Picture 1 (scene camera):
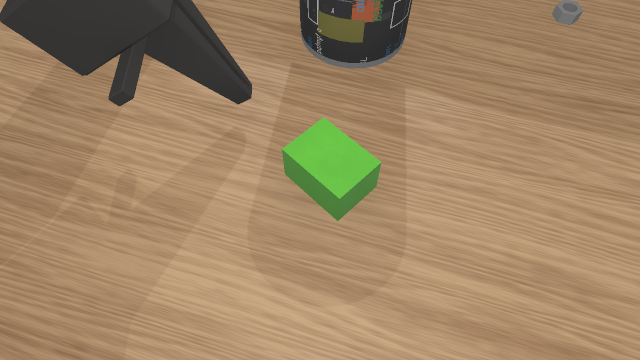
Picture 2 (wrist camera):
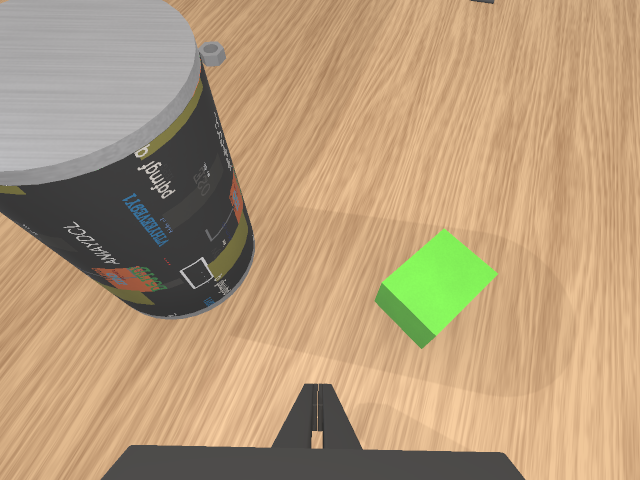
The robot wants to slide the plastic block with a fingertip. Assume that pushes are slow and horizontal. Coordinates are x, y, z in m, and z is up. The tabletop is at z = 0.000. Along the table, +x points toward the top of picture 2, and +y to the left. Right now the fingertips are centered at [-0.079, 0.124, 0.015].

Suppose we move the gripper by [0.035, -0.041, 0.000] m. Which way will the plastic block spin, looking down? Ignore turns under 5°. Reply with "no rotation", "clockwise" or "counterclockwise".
no rotation

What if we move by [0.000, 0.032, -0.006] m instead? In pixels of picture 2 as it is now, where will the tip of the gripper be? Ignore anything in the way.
[240, 396]
